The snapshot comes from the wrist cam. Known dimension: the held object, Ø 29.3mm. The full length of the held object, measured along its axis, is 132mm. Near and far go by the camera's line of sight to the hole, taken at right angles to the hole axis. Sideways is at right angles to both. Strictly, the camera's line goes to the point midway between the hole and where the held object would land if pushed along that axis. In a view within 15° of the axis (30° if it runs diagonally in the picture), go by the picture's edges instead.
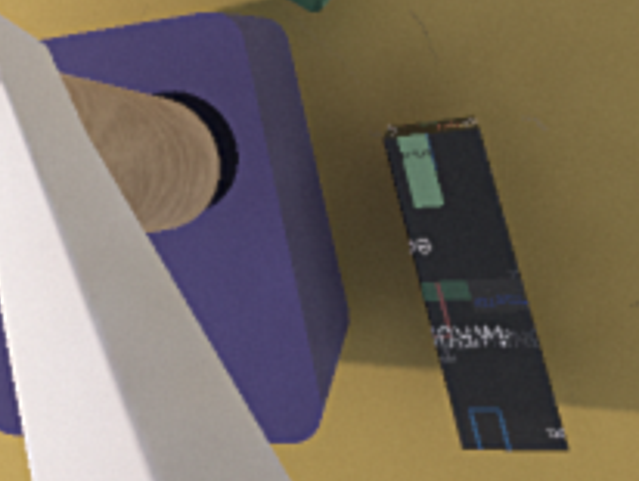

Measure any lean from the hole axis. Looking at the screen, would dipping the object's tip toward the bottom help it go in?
No

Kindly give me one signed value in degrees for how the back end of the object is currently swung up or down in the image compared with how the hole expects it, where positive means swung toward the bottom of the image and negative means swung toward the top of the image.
-6.8°

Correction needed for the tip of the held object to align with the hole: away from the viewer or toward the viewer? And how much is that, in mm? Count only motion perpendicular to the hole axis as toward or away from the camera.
0.2 mm toward
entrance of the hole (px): (176,151)
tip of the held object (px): (153,162)
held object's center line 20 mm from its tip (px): (127,161)
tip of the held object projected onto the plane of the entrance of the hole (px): (175,152)
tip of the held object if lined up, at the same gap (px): (154,161)
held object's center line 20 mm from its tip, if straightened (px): (128,173)
